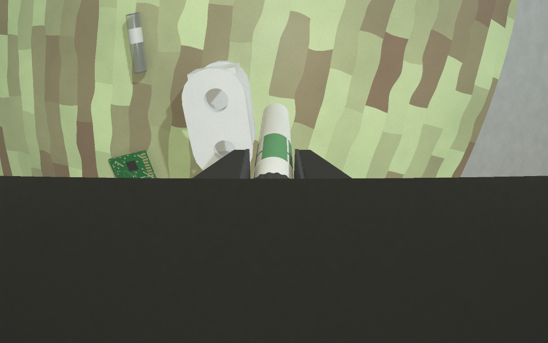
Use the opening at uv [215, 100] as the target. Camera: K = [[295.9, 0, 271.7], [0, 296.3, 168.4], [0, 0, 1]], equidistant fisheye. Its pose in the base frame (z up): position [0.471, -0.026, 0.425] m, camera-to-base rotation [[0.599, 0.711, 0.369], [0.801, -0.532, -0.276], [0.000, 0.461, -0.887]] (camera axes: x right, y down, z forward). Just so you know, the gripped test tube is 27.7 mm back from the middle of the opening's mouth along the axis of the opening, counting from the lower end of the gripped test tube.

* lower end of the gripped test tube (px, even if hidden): (275, 114)
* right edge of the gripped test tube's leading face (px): (287, 114)
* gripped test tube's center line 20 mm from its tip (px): (274, 137)
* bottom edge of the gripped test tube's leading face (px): (275, 125)
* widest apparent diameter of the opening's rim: 25 px
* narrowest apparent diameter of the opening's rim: 24 px
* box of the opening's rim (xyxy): [203, 88, 228, 112]
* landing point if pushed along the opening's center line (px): (275, 97)
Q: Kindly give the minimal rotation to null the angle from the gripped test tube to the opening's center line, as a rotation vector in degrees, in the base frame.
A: [-4, -3, 0]
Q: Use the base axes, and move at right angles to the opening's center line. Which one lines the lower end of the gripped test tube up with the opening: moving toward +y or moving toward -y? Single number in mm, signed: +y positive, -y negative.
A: -23
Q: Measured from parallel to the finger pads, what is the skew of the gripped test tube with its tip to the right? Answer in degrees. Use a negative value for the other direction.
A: 2
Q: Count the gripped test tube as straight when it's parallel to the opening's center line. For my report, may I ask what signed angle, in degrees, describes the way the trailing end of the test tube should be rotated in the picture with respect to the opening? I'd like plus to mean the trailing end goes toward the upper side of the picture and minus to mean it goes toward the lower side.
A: +4°
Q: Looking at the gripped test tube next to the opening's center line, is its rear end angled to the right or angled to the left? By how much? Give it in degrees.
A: 2 deg left
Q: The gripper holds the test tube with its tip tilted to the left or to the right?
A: The tip is tilted to the right.
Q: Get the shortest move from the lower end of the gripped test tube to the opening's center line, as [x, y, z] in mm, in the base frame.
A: [-15.8, -23.0, 0.0]
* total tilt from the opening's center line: 5 deg
